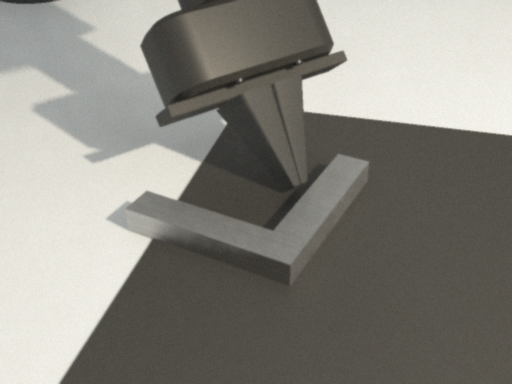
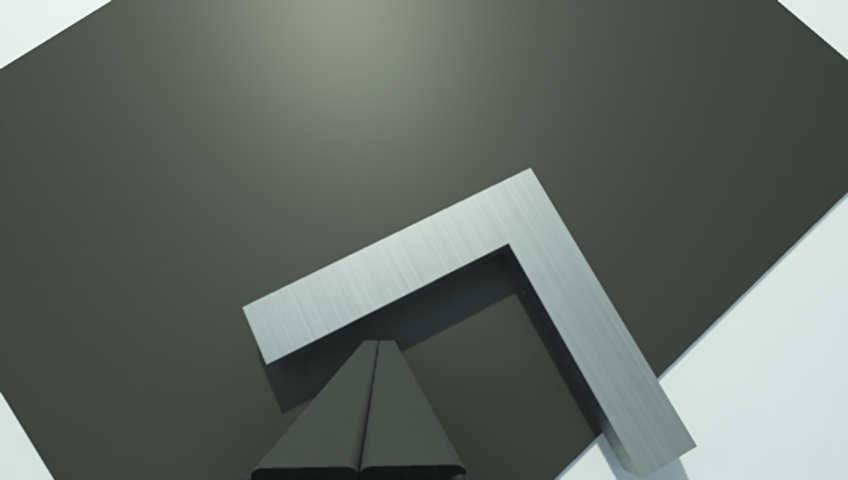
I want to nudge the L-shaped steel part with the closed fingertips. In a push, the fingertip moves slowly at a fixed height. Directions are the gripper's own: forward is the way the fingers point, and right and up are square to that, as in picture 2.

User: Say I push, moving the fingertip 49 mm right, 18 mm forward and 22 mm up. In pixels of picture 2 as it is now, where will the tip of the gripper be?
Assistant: [551, 251]

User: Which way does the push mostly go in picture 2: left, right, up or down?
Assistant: right

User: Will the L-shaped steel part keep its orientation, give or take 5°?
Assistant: Yes
